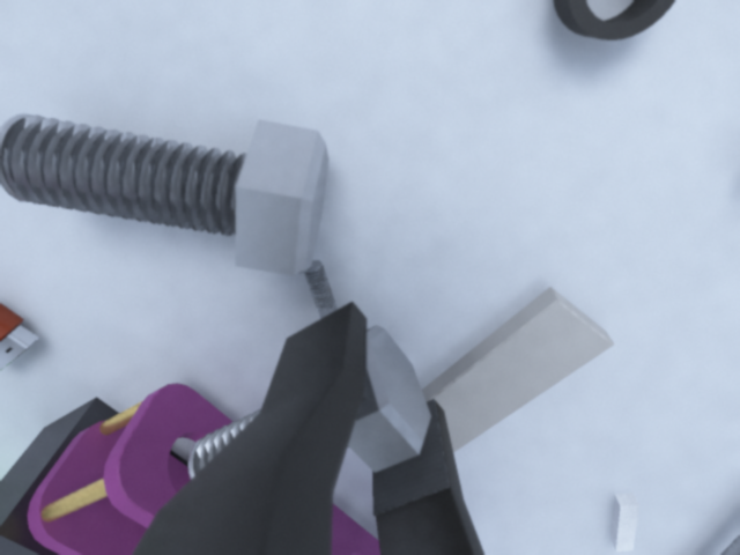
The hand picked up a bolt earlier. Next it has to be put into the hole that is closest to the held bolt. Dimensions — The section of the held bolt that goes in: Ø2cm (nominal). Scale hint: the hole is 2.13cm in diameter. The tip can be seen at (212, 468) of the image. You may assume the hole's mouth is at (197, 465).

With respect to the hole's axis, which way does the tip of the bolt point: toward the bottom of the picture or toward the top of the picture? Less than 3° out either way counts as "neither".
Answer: neither
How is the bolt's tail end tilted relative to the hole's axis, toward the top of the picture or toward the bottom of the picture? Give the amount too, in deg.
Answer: Up, 1°
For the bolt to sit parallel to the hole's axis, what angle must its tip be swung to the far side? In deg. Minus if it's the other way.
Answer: +3
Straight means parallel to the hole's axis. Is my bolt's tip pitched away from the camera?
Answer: No.
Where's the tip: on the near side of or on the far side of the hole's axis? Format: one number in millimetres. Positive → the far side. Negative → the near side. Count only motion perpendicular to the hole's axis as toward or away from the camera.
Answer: -3
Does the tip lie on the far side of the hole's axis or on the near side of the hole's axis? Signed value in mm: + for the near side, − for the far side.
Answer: +3
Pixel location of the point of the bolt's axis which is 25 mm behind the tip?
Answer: (278, 438)
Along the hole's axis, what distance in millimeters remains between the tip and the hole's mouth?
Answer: 9 mm
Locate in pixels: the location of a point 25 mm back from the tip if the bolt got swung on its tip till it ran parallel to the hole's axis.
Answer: (275, 441)
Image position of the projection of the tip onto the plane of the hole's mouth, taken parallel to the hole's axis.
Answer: (192, 477)
